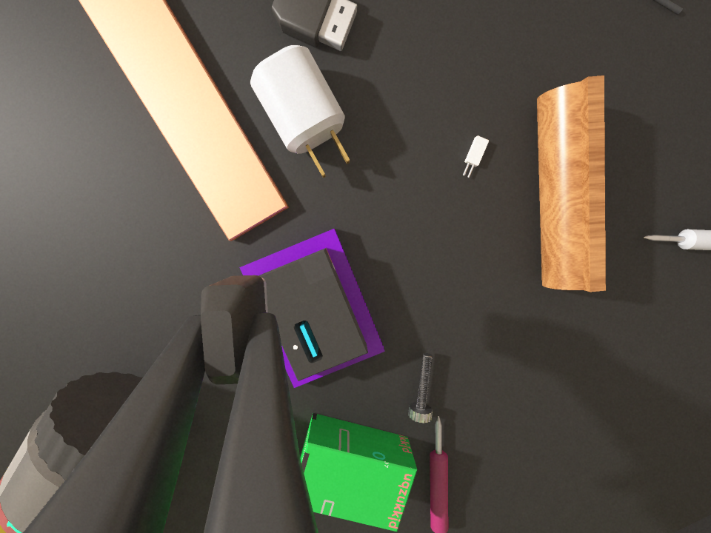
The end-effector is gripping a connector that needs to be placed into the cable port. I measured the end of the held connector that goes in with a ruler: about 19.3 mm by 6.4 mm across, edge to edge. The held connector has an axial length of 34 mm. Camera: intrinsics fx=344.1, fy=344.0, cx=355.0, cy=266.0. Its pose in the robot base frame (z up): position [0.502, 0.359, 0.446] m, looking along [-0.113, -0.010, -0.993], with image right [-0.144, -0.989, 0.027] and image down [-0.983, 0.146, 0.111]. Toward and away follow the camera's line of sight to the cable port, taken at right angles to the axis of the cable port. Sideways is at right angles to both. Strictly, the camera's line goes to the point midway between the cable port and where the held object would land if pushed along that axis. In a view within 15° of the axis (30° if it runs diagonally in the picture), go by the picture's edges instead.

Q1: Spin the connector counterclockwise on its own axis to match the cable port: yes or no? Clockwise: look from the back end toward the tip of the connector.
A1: yes

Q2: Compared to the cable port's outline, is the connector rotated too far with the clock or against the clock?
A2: with

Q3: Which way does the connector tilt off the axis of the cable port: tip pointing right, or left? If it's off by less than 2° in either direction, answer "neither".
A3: neither

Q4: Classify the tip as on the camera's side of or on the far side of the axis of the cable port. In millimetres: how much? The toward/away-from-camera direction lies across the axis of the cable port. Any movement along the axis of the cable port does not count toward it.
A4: 16.9 mm to the camera's side

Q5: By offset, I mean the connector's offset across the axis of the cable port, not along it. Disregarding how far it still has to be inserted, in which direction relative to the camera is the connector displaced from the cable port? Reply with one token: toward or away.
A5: toward

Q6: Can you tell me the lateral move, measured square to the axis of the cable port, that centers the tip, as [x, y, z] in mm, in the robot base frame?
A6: [-27.4, -7.0, 0.0]

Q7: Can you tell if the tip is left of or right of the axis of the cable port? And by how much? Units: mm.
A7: 22.7 mm left

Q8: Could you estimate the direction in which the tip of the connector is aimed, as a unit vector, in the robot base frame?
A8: [0.00, 0.00, -1.00]

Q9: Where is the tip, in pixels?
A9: [257, 308]

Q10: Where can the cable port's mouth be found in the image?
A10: [308, 341]

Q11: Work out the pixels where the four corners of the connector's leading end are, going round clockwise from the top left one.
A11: [245, 278], [265, 277], [269, 336], [249, 337]

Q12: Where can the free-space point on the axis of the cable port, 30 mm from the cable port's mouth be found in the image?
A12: [299, 368]

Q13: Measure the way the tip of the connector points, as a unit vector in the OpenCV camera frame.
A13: [-0.03, -0.11, 0.99]

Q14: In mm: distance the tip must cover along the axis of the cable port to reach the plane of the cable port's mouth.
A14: 43.9 mm

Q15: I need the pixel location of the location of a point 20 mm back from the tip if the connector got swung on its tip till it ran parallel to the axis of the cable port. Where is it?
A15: [238, 325]

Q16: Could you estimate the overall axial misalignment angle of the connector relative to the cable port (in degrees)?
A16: 0
